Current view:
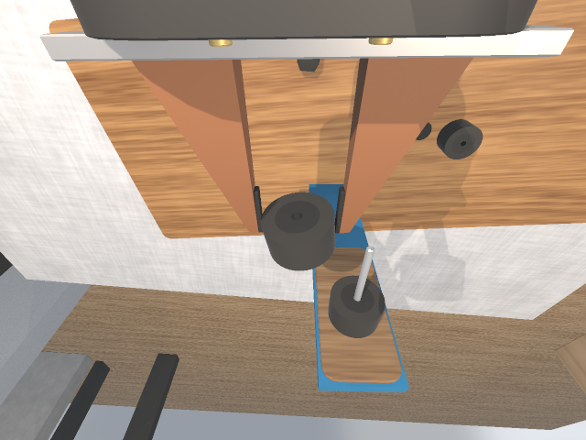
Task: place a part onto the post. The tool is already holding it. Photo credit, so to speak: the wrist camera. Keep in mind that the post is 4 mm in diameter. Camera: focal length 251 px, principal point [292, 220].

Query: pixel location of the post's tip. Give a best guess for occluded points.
[370, 248]
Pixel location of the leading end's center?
[302, 243]
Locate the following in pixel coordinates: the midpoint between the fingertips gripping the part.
[298, 230]
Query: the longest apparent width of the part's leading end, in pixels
66
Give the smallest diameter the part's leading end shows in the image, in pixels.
52
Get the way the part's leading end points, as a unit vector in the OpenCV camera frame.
[0.14, 0.69, 0.71]
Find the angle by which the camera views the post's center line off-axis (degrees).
46
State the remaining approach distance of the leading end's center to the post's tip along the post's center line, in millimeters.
3 mm
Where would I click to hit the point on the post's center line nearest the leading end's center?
[371, 244]
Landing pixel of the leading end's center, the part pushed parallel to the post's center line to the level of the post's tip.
[301, 247]
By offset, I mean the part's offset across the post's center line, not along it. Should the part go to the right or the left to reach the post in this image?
The right
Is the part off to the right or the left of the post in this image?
The left
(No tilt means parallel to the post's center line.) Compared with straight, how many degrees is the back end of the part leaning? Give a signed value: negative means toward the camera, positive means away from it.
-7°
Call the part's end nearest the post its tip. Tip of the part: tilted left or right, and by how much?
Right by 6°
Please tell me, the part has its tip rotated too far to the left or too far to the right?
Too far to the right.
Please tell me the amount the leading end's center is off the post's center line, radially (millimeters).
34
